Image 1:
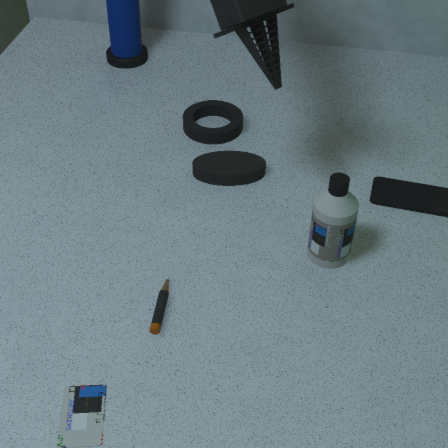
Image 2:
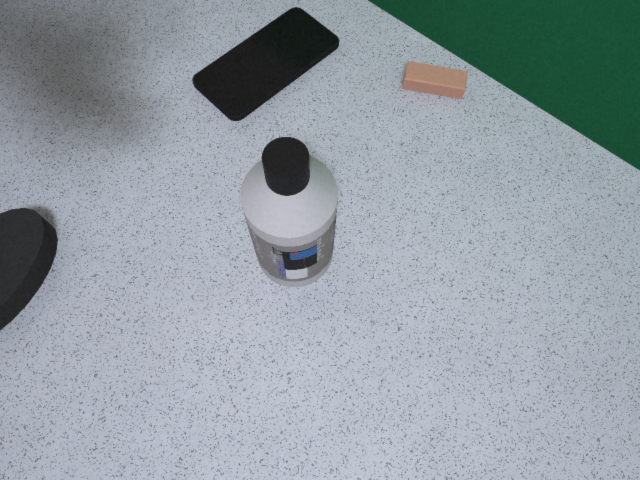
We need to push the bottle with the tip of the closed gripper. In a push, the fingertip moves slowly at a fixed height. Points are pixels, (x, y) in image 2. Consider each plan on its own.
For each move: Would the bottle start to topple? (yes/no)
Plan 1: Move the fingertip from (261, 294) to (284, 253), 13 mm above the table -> no
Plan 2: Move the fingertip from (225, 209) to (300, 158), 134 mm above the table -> yes
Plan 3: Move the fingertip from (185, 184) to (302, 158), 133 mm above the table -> yes
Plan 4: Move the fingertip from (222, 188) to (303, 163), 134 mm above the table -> yes
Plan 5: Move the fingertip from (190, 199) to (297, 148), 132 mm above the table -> yes
